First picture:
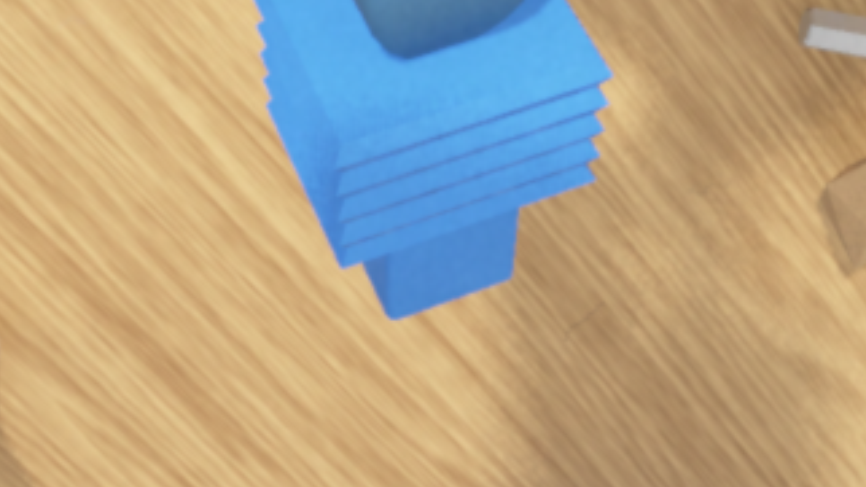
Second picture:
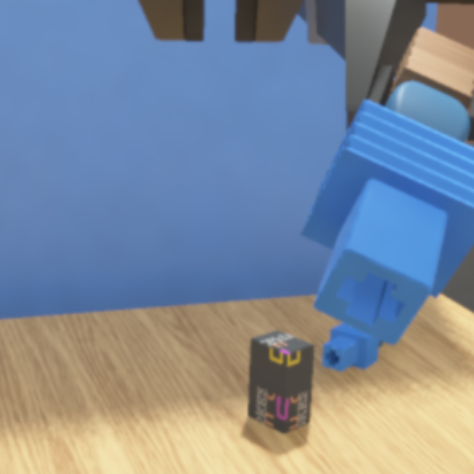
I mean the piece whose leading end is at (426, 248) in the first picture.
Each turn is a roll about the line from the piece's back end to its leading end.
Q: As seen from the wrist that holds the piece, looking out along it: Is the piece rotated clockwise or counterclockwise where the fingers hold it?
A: counterclockwise
